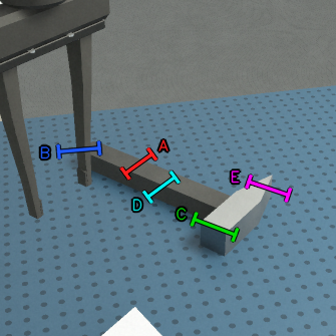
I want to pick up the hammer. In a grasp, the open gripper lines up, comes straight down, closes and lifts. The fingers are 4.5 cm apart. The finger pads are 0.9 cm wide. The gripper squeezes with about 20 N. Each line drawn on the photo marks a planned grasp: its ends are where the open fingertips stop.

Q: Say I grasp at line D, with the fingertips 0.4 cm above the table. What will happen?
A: It swings in the fingers, since they grip too far from its center of mass.
